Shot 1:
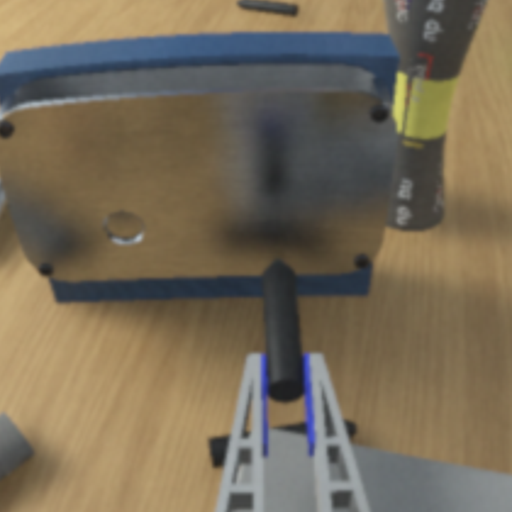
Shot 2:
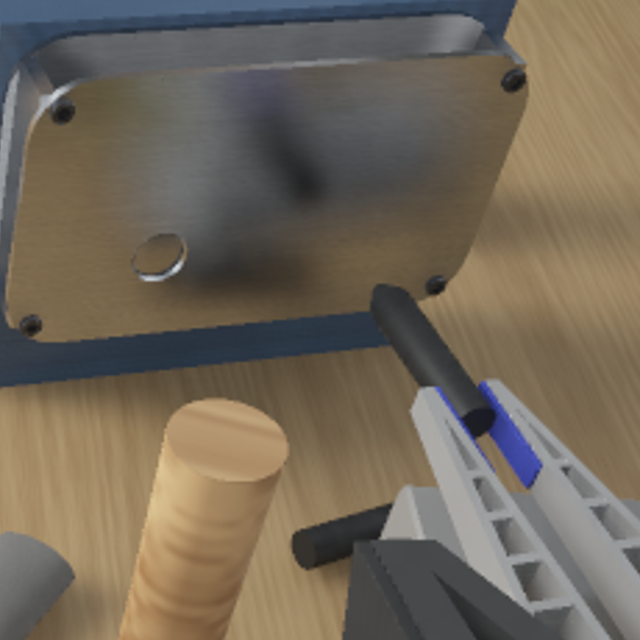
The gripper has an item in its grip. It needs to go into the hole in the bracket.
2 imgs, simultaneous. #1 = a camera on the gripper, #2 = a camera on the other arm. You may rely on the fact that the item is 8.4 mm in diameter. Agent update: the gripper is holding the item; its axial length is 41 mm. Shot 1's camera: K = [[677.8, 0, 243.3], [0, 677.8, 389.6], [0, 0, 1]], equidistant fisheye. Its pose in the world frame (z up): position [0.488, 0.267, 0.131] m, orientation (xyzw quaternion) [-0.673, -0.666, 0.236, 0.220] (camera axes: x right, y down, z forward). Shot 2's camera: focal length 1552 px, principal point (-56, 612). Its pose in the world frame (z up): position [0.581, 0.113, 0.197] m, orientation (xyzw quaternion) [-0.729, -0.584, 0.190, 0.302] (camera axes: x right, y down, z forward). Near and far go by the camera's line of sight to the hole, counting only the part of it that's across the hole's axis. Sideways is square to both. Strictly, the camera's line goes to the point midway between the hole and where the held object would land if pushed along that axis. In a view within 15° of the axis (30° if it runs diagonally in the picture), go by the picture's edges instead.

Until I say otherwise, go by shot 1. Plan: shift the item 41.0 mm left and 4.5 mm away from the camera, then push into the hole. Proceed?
Yes. It's already straight, so go ahead.
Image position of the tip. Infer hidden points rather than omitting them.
(278, 263)
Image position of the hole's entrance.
(123, 228)
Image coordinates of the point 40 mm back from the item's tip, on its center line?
(286, 388)
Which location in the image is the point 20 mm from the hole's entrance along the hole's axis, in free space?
(114, 277)
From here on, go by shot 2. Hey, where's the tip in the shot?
(378, 289)
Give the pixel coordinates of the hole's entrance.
(159, 257)
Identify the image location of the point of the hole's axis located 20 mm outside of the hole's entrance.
(194, 319)
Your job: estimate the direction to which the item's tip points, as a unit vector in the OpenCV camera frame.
[-0.25, -0.74, 0.63]
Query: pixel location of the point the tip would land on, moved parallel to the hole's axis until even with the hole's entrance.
(347, 243)
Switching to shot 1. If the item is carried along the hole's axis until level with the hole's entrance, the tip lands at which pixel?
(275, 225)
